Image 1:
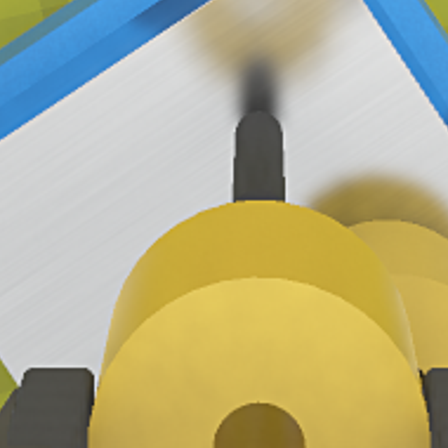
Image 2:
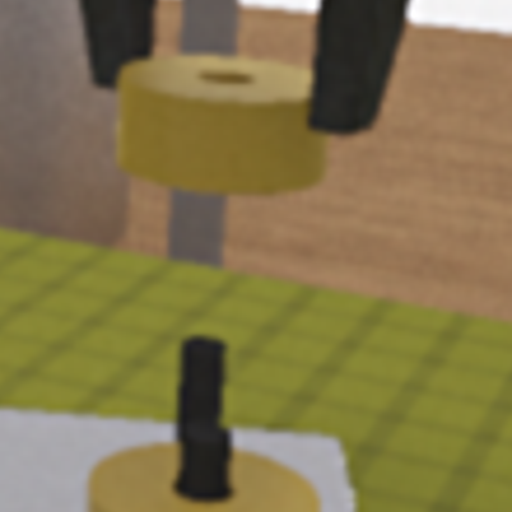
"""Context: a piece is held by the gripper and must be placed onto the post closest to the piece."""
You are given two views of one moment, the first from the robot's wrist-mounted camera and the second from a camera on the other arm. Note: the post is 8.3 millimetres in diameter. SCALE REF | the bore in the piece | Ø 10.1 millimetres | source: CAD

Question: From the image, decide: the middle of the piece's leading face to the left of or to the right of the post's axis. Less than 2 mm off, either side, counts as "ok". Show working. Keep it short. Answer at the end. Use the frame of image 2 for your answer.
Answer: Leading end at [220, 166], post at [203, 343]
Gap along the axis ≈ 33.0 mm
Pushed straight on, it lands at [208, 341]
Its miss has a component of 4.5 px to the right
Scale that way ≈ 5.59 px/mm
Offset = 4.5 / 5.59 = 0.8 mm
=> ok
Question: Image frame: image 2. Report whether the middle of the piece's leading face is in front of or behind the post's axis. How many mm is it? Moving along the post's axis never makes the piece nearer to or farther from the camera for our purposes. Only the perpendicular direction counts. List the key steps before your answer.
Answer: Image 2: leading end at [220, 166], post at [203, 343]
Image 1: leading end at [259, 350], post at [258, 216]
Let g be the gap along the axis, d the offset away from image 2's camera, and s the offset to the right in image 2
s ≈ 0.8 mm
In image 2 it looks 31.3 mm out along the axis: 0.94 g + 0.35 d = 31.3
In image 1 it looks 14.4 mm out along the axis: 0.47 g - 0.75 d - 0.46 s = 14.4
Solving: g = 32.9 mm, d = 1.0 mm
=> Behind, 1.0 mm
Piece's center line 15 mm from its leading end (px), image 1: [259, 440]
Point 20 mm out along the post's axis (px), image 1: [258, 297]
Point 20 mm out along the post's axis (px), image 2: [210, 238]
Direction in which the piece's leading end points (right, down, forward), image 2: [-0.03, 0.98, 0.22]
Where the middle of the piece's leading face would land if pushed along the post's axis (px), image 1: [259, 207]
